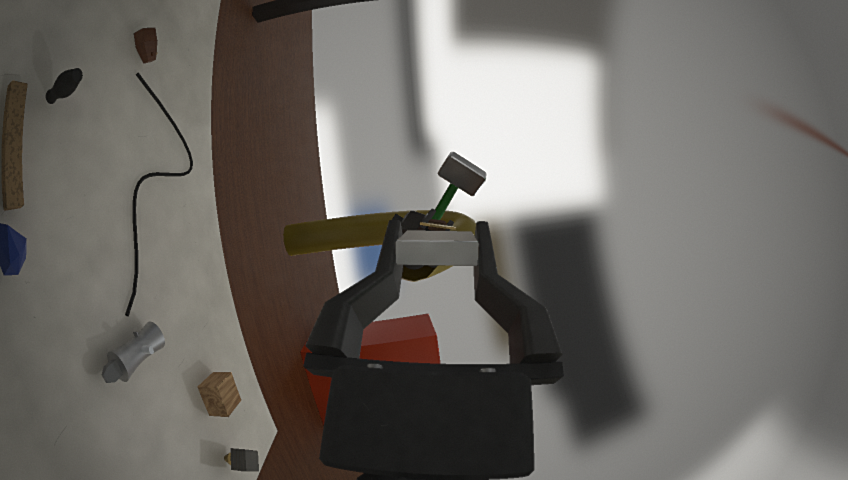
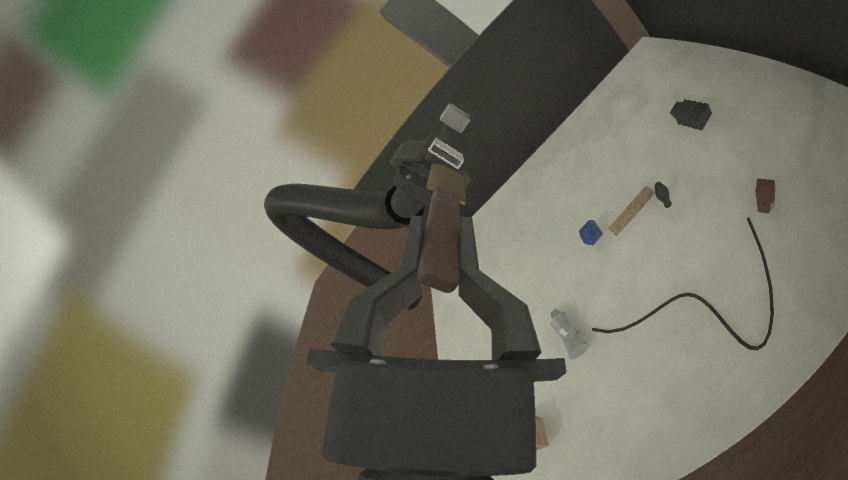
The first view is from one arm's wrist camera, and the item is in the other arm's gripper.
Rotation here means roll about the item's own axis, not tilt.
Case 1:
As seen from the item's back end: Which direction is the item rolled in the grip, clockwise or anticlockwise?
Clockwise

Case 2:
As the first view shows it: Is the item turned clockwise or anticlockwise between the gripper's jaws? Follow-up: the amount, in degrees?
Anticlockwise, 25°

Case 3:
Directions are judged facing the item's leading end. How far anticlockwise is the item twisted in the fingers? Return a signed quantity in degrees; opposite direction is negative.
25

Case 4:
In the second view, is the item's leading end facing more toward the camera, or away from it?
Away
